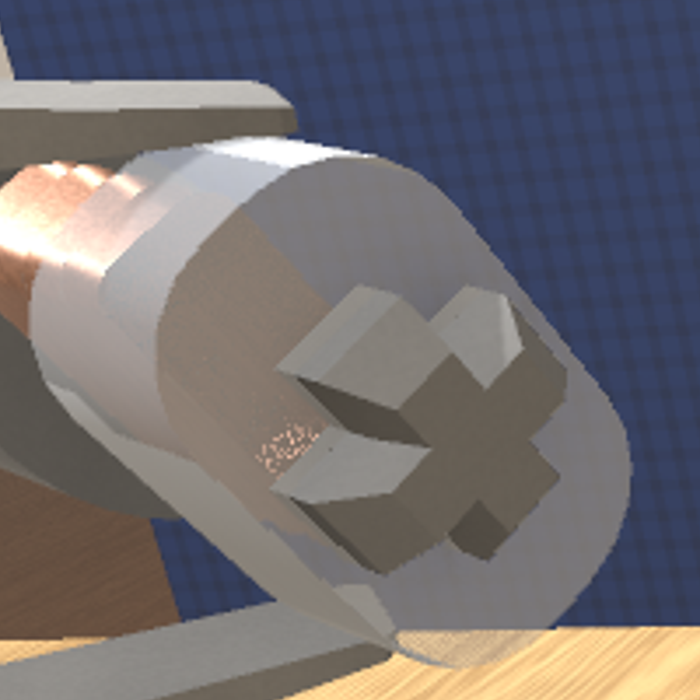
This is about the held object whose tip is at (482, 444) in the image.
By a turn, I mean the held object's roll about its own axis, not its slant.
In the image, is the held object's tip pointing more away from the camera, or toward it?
Toward
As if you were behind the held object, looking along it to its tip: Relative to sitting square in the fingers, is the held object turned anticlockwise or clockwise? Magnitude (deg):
Clockwise, 30.4°
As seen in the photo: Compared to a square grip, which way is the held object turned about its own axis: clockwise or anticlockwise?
Anticlockwise
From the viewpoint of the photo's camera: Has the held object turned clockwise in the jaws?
No
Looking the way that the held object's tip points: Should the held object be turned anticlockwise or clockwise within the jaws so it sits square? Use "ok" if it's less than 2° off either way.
Anticlockwise
